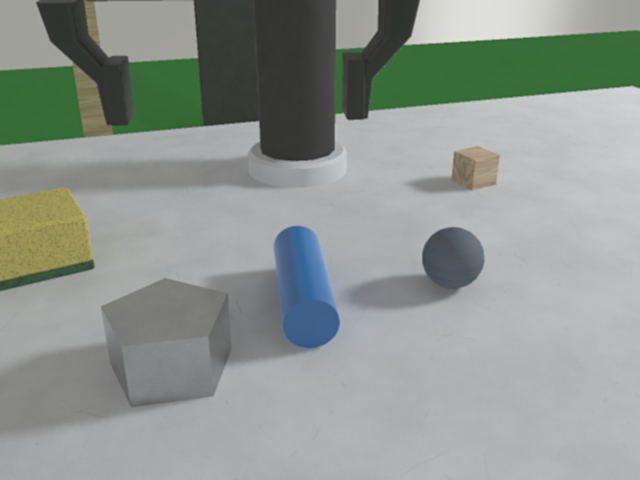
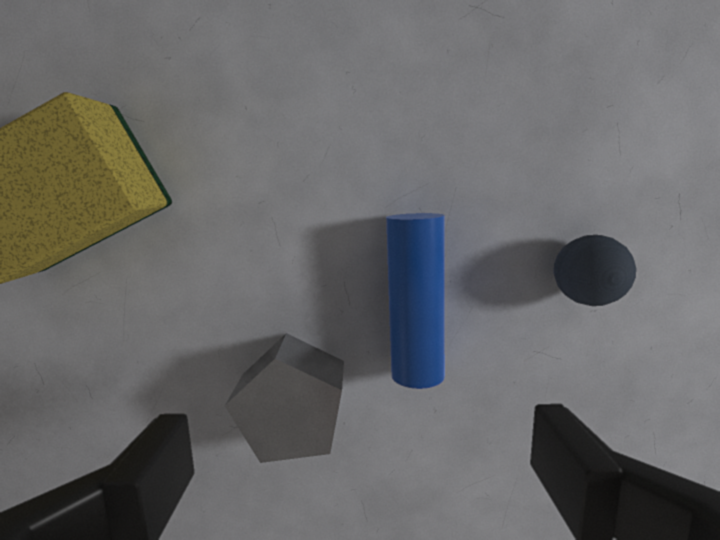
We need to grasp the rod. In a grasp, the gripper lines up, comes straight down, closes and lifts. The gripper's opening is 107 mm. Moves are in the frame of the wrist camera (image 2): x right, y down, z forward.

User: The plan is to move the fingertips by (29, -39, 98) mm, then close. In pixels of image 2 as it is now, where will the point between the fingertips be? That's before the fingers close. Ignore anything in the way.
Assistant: (412, 296)

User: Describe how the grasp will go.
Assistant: It's held firmly, and lifts cleanly.

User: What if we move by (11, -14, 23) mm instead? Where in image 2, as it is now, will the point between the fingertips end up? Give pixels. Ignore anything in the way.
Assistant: (390, 375)

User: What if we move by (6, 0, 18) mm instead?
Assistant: (377, 418)

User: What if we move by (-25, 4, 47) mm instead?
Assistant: (304, 404)

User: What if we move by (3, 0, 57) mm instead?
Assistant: (368, 387)
